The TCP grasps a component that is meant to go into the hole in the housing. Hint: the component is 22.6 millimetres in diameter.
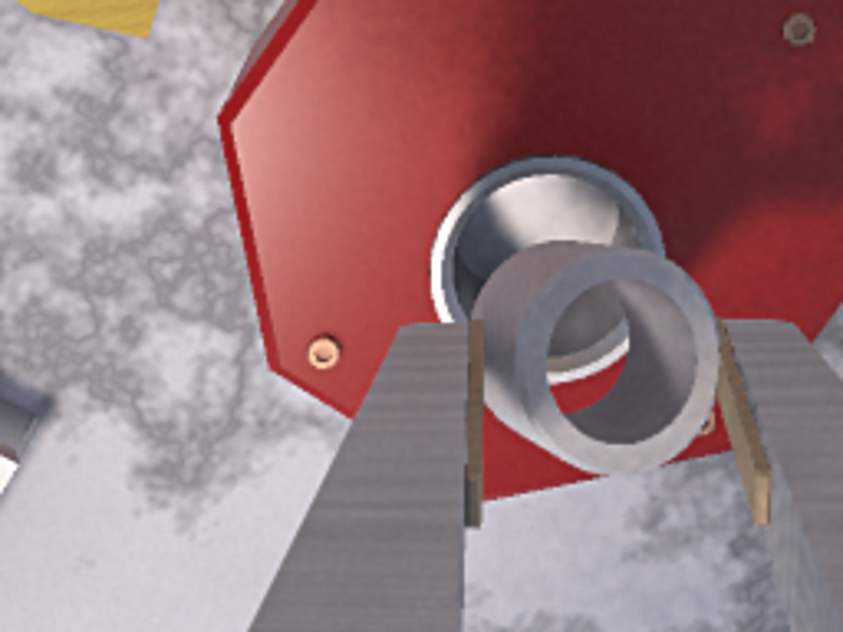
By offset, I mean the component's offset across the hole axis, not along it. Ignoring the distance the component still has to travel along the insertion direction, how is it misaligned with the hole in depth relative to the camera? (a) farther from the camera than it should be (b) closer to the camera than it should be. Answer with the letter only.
a
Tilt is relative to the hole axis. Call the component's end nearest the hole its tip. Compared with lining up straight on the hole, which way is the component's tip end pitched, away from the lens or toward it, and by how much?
Away from the lens, 14°
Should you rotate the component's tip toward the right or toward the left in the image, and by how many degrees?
Toward the right, 16°
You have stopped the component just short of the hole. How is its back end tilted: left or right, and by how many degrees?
Right, 16°
